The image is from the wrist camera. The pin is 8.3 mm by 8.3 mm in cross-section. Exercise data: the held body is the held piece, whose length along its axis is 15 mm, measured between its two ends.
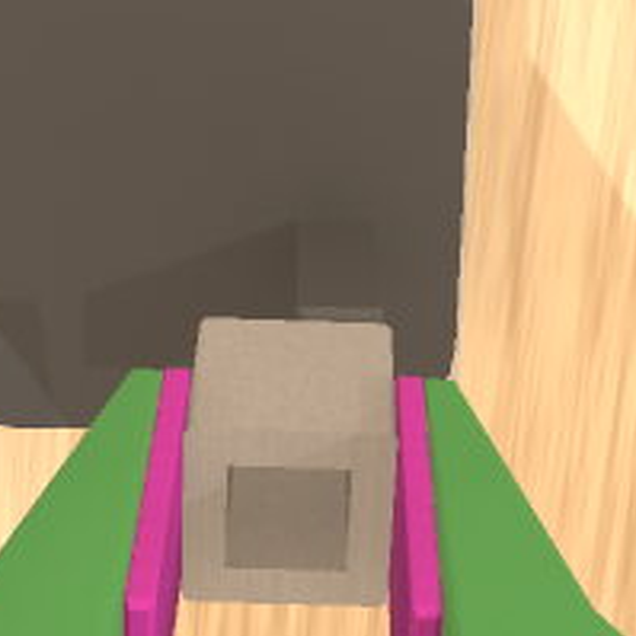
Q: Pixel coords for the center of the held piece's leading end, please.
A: (292, 400)

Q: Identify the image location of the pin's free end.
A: (338, 351)

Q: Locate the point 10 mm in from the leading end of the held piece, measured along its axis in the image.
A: (289, 475)

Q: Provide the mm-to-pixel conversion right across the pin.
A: 10.6

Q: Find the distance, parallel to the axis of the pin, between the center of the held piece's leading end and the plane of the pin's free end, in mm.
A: 10 mm

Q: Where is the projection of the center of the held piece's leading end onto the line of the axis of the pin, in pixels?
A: (341, 404)

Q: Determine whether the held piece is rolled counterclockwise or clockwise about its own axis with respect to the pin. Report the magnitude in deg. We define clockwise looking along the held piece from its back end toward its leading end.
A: 1° clockwise

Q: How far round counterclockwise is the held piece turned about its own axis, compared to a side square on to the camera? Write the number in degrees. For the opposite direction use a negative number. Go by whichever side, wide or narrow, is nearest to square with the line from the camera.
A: 0

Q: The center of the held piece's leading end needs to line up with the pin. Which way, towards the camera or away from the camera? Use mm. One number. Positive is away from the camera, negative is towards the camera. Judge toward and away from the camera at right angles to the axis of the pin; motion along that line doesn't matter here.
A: 0

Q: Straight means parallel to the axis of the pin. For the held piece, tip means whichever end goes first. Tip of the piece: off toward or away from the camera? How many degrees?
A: Toward, 7°

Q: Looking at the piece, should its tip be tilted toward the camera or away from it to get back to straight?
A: away
